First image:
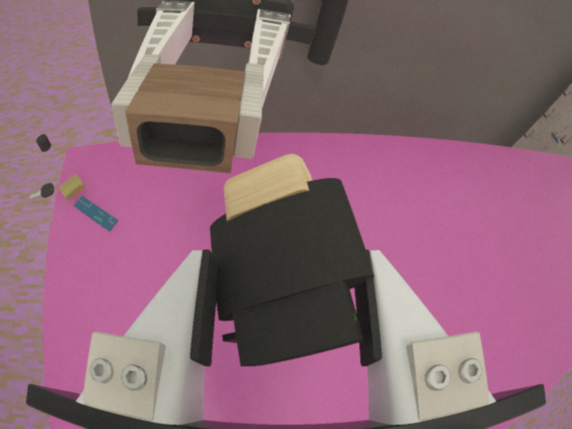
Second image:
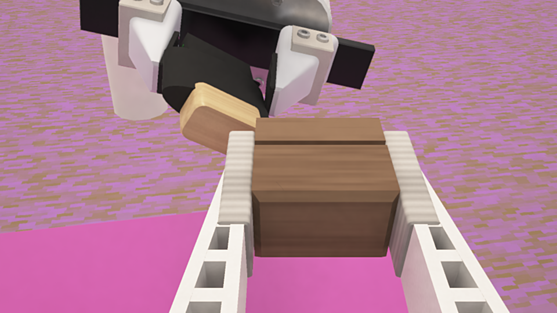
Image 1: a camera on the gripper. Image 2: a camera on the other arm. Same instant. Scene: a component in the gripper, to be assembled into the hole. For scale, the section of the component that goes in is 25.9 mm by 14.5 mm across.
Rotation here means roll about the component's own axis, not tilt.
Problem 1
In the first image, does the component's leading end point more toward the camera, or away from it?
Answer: Away
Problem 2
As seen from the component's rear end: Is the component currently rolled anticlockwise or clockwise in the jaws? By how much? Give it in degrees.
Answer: Anticlockwise, 21°
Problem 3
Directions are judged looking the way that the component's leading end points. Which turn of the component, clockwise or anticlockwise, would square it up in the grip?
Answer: Clockwise
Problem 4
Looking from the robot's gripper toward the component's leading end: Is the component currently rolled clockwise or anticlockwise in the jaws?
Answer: Anticlockwise
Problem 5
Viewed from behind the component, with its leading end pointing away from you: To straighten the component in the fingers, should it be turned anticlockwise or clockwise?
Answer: Clockwise
